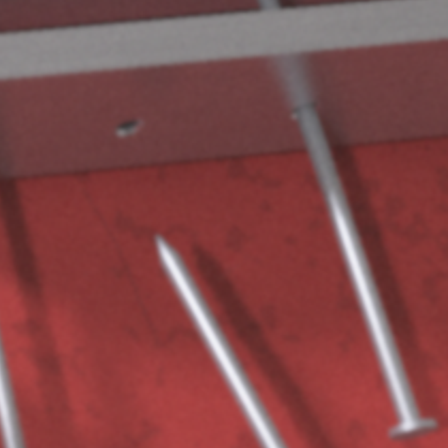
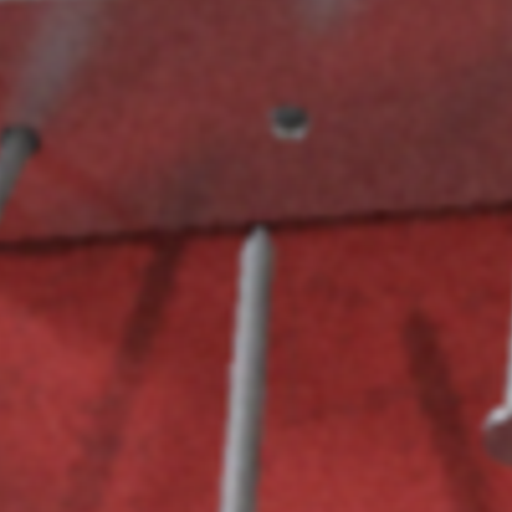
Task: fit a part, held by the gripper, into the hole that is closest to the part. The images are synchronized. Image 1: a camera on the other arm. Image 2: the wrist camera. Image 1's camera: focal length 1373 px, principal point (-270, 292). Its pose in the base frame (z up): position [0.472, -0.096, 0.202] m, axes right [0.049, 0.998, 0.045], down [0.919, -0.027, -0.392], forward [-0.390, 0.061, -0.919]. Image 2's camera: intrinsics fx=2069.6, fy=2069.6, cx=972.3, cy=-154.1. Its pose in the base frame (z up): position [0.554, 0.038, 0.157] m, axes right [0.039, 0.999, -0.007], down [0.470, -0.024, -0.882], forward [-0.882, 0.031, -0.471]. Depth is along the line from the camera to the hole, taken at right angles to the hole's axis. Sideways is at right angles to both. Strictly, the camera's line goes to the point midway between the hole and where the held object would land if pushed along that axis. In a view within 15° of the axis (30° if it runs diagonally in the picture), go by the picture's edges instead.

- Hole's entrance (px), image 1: (128, 127)
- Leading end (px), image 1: (157, 235)
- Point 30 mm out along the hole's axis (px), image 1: (182, 319)
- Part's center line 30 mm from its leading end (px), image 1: (260, 421)
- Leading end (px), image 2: (261, 230)
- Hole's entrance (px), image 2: (289, 121)
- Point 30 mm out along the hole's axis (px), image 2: (233, 314)
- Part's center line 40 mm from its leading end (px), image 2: (241, 479)
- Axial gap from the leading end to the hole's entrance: 17 mm
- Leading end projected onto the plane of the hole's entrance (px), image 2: (290, 126)
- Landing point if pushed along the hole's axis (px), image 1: (127, 130)

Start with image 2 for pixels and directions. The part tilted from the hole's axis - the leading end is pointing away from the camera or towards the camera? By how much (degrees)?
Away, 11 degrees

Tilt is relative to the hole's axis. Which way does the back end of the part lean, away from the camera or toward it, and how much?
Toward the camera, 11 degrees.

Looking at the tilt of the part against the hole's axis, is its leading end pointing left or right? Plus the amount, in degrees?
Left, 5 degrees

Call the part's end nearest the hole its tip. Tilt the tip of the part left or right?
Right

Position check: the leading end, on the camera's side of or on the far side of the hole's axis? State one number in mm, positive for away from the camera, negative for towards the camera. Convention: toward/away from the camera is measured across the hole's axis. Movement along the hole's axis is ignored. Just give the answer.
+1

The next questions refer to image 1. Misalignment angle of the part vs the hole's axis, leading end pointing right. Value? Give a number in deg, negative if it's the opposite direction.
-12

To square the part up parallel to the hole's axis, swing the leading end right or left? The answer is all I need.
Right

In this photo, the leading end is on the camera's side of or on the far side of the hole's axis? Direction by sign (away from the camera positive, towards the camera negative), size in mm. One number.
+1
